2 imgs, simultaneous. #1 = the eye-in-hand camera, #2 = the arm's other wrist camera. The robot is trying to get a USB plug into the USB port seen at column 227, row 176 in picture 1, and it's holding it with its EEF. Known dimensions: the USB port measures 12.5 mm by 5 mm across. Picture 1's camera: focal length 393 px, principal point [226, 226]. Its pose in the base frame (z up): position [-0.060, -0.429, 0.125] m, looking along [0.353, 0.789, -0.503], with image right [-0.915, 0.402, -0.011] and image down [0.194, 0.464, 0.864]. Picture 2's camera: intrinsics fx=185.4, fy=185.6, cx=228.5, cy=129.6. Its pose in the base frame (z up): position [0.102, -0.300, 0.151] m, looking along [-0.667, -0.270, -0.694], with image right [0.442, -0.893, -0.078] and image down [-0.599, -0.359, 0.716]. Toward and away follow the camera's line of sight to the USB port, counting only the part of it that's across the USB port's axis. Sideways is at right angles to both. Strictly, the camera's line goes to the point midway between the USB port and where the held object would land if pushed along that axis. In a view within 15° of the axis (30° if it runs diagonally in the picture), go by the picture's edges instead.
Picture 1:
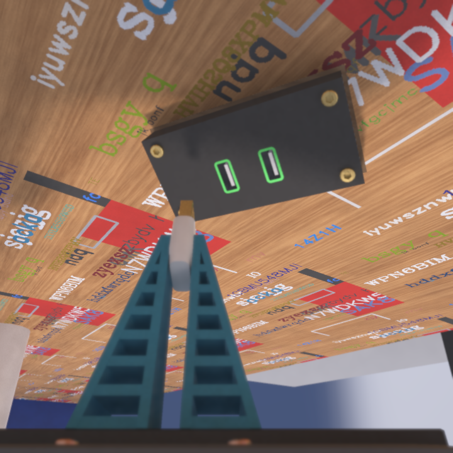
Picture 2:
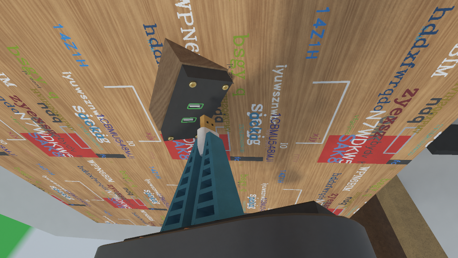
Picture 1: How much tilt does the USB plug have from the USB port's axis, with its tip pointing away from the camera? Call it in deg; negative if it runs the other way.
-5
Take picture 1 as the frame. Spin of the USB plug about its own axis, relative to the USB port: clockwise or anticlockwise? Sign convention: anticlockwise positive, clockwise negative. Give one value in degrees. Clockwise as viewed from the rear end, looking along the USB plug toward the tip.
-22
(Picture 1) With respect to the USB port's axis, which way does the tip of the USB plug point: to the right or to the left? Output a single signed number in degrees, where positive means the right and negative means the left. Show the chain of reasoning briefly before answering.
Tip at [188, 212]
30 mm back along its center line: [181, 273]
If it were straight, that would be at [159, 257]
The difference has a component of 27.2 px to the right
At about 3.17 px/mm, that's 27.2 / 3.17 = 8.6 mm
Its rear end leans asin(8.6 / 30) = 17° that way, so its tip points to the left
Final answer: -17
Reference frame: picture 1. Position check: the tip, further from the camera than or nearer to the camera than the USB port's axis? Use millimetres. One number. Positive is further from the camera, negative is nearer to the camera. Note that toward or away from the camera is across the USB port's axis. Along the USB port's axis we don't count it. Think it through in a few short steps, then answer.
Picture 1: tip at [188, 212], USB port at [227, 176]
Picture 2: tip at [207, 118], USB port at [195, 106]
Let g be the gap along the axis, d the offset away from picture 1's camera, and s the offset to the right in picture 1
s ≈ -6.0 mm
In picture 1 it looks 18.8 mm out along the axis: 0.44 g + 0.9 d + 0.04 s = 18.8
In picture 2 it looks 12.1 mm out along the axis: 0.79 g - 0.61 d + 0.07 s = 12.1
Solving: g = 23.4 mm, d = 9.7 mm
Final answer: 9.7
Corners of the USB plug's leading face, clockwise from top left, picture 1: [180, 199], [193, 199], [194, 224], [183, 224]
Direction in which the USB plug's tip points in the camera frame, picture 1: [0.00, -0.67, 0.74]
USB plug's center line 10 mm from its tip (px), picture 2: [208, 129]
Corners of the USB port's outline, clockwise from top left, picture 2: [189, 104], [202, 104], [200, 108], [187, 108]
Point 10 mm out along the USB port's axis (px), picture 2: [199, 114]
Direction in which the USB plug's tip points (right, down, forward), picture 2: [-0.11, -0.86, 0.50]
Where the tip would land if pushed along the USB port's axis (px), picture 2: [197, 96]
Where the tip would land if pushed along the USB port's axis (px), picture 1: [204, 186]
